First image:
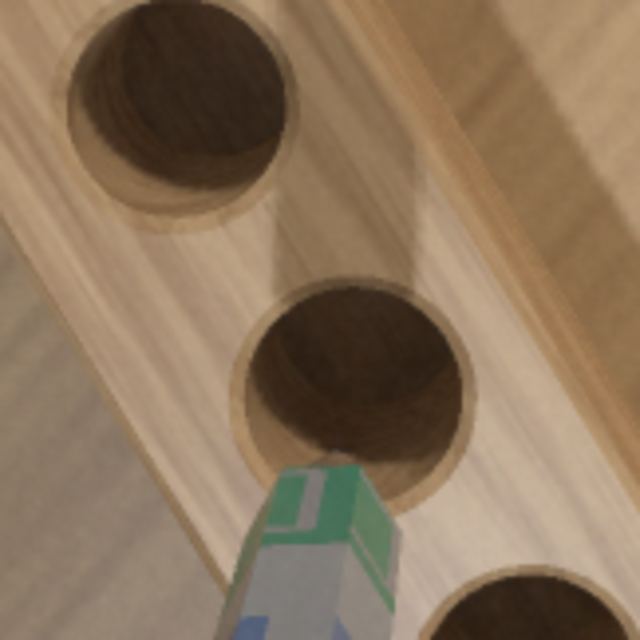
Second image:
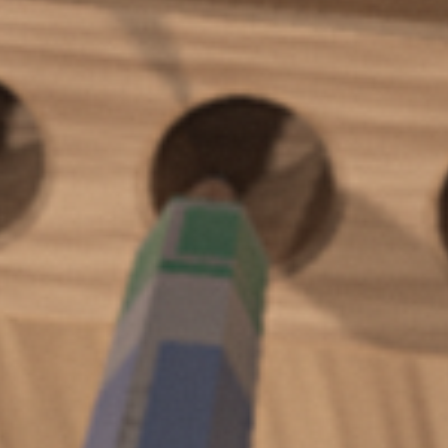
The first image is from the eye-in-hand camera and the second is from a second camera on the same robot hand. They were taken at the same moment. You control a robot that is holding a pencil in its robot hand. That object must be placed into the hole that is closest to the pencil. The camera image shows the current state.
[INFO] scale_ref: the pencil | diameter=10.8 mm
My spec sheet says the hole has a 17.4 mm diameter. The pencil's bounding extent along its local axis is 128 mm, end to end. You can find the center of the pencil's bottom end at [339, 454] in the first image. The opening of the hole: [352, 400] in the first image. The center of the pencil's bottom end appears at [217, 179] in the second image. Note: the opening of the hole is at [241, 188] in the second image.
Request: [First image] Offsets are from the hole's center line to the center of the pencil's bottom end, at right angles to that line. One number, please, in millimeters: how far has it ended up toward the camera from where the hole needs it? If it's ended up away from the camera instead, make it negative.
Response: -3 mm

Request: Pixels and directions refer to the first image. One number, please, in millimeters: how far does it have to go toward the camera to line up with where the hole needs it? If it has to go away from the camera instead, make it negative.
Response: +3 mm

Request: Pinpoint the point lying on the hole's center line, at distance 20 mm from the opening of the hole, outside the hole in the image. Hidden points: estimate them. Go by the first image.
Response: [338, 475]

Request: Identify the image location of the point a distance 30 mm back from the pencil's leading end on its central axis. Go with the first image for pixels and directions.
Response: [312, 589]

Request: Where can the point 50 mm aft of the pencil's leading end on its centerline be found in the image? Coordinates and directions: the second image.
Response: [173, 418]

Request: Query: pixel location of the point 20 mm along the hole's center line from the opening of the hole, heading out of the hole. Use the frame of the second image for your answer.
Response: [229, 266]

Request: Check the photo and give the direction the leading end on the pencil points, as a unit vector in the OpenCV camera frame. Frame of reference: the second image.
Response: [0.00, -0.35, 0.94]

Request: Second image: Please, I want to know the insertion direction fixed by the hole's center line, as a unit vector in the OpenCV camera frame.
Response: [0.00, -0.35, 0.94]

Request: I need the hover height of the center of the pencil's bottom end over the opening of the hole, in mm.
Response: 5 mm

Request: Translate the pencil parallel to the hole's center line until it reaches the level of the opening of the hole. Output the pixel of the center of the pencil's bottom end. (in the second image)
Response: [220, 163]

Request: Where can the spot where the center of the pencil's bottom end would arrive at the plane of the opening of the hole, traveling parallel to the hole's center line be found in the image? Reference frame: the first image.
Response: [342, 438]
